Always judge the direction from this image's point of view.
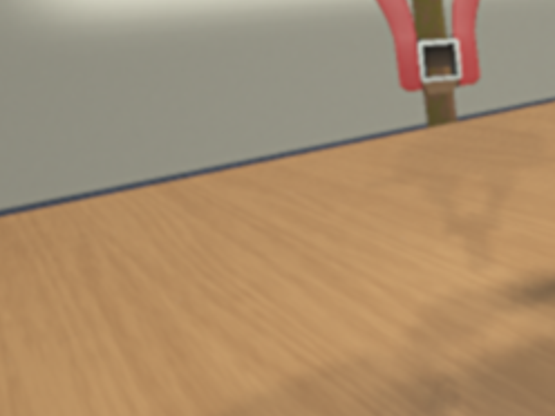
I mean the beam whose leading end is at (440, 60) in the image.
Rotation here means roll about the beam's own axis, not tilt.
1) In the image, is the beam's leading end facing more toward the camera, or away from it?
Toward
